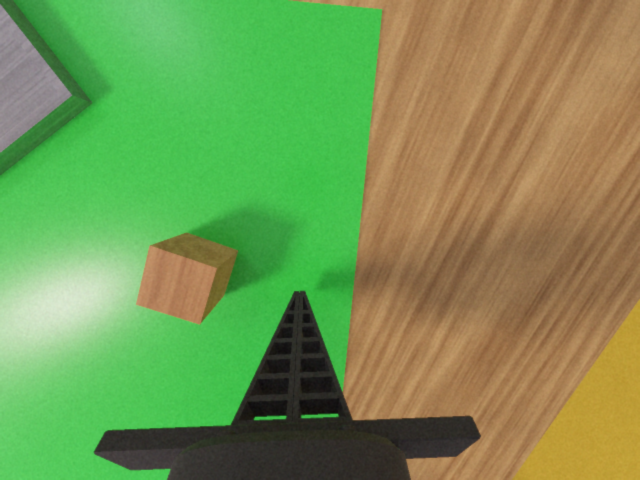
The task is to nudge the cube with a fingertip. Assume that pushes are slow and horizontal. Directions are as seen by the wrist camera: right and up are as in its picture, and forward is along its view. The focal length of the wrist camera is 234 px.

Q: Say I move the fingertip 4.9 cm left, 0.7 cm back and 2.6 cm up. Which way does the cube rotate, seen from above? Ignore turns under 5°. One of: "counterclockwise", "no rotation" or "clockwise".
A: counterclockwise

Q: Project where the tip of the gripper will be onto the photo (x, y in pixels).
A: (207, 251)

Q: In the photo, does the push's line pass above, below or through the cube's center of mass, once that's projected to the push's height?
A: Above it

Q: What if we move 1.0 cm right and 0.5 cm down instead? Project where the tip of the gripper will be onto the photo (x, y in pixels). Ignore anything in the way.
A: (318, 305)

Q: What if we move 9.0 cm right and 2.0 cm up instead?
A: (460, 262)

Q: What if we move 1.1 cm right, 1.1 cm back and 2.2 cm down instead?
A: (319, 344)

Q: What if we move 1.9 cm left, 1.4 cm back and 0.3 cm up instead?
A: (259, 299)
